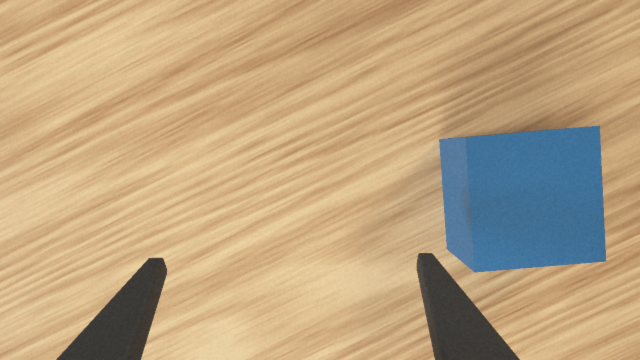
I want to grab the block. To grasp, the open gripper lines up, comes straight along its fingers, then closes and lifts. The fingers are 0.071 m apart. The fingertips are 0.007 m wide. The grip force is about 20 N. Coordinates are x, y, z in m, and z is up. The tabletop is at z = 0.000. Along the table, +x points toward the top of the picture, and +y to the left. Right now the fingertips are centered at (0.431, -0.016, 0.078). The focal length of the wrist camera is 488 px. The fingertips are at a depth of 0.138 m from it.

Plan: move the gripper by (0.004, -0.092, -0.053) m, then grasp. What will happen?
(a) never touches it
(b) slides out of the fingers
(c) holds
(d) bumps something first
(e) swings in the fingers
c

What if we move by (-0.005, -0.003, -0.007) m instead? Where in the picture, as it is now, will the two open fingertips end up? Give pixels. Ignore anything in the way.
(183, 276) and (422, 272)

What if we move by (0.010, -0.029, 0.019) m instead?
(259, 242) and (554, 237)

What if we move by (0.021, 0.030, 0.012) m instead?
(31, 193) and (307, 188)
